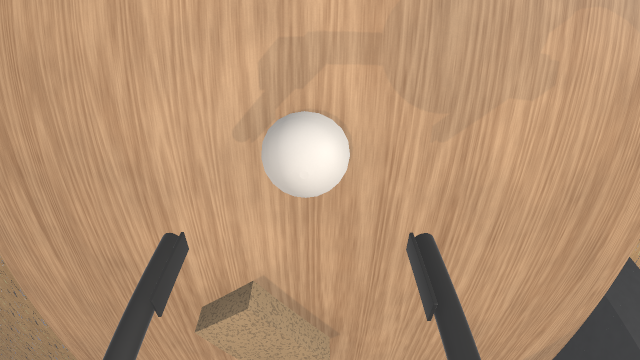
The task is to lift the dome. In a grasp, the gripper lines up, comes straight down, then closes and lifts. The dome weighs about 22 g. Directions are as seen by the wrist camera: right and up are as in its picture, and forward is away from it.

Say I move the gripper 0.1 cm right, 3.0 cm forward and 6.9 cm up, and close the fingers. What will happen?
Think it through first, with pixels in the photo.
Open fingertips: (211, 103) and (393, 101)
Their height above the table: 0.7 cm
Way in: clear.
Between the pads: nothing. They close 0.4 cm to the side of it.
Answer: The fingers miss it, and close on air.
